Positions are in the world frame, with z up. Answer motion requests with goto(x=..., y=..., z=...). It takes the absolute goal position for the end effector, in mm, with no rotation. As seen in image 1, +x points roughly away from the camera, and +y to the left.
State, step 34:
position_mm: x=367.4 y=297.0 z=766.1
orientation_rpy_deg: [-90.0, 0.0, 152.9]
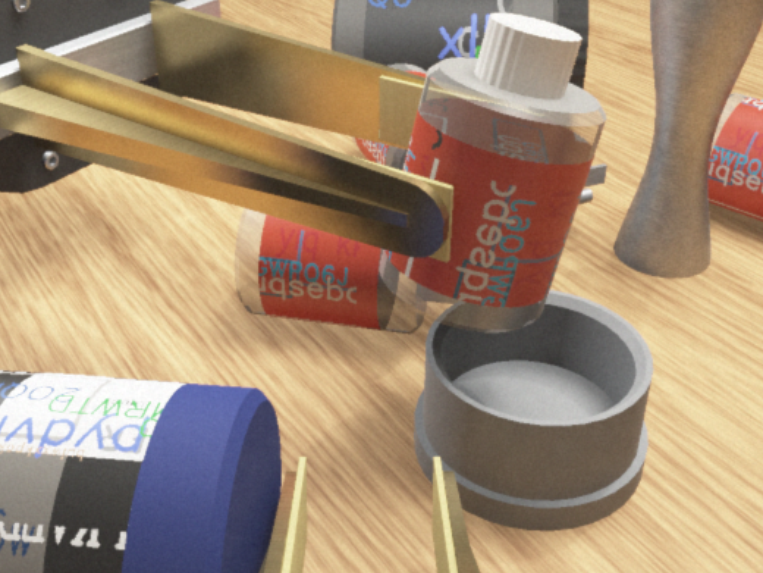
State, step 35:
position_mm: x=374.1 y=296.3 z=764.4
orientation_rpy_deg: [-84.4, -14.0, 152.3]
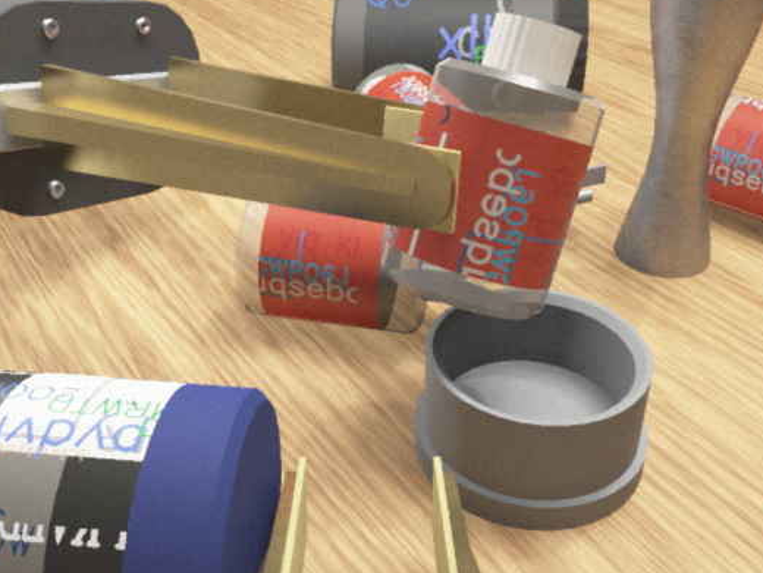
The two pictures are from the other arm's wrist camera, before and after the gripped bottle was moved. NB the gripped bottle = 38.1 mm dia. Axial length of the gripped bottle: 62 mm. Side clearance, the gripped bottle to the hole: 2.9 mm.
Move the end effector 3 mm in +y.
goto(x=374.1, y=299.3, z=764.4)

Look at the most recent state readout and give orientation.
[-84.4, -14.0, 152.3]

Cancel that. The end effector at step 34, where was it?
x=367.4 y=297.0 z=766.1
